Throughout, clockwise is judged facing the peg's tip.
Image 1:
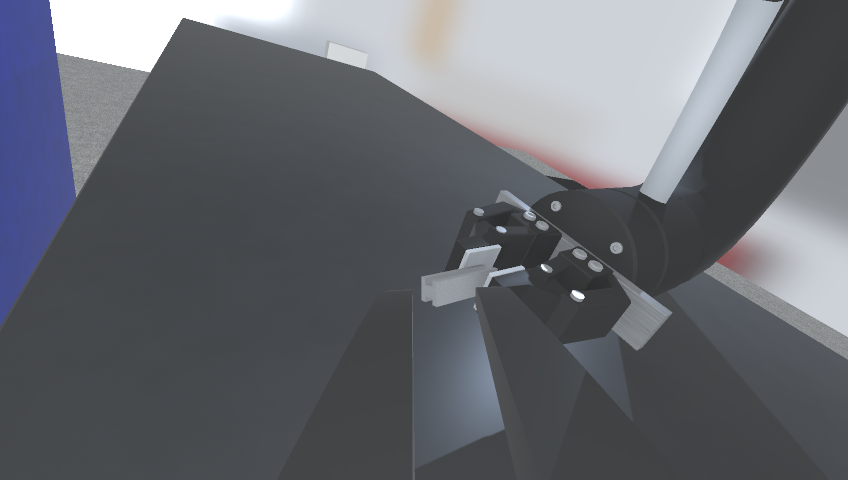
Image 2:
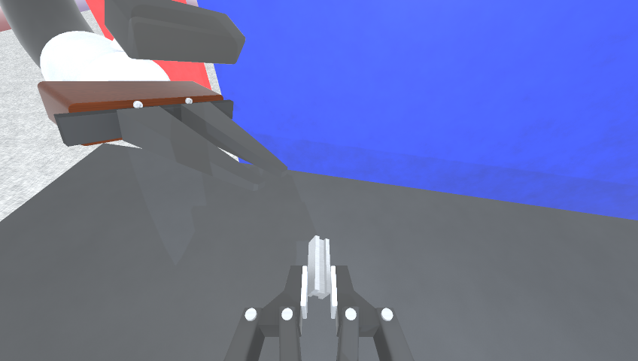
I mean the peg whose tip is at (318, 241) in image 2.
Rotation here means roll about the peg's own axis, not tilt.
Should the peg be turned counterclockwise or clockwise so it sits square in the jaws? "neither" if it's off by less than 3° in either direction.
Clockwise

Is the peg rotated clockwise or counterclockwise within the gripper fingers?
Counterclockwise
